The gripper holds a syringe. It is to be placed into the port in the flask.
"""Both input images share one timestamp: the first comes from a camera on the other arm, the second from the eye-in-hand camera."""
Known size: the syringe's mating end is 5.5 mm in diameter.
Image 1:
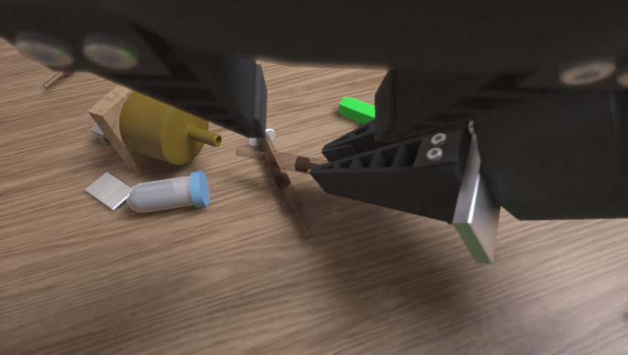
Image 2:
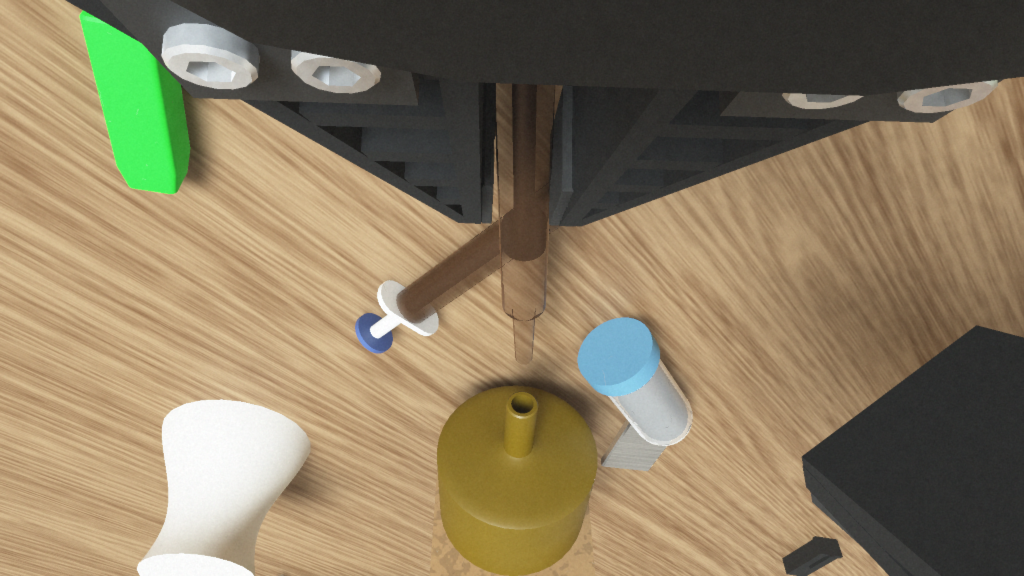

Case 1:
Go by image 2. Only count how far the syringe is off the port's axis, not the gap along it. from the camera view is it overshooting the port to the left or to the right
to the left
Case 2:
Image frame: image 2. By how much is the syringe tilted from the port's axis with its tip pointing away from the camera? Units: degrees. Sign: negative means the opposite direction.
5
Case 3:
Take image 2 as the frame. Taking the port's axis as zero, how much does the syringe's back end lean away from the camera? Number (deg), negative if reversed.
-5
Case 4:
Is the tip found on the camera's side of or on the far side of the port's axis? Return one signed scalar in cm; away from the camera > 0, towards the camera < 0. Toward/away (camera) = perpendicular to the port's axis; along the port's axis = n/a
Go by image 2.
0.58
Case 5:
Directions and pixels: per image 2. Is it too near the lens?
No
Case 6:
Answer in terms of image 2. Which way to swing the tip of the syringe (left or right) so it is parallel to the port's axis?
Left
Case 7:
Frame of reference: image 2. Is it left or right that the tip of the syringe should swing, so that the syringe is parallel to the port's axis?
Left
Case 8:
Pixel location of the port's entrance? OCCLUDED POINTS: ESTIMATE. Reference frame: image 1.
(218, 140)
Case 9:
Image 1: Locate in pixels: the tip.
(237, 152)
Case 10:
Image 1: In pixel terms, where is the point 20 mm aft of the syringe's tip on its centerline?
(264, 157)
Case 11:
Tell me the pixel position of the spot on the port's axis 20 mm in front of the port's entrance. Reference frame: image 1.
(245, 149)
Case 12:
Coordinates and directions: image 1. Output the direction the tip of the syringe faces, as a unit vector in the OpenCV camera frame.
[-0.93, -0.19, 0.31]
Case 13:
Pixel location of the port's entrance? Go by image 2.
(522, 404)
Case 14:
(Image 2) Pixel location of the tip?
(523, 357)
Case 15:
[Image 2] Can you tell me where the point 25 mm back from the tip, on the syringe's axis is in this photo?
(523, 296)
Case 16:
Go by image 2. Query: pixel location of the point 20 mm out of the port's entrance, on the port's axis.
(527, 357)
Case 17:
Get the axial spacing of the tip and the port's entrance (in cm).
1.22
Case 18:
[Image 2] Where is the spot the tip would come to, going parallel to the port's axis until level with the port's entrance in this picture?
(521, 385)
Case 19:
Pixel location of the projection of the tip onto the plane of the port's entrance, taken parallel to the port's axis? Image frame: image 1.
(220, 147)
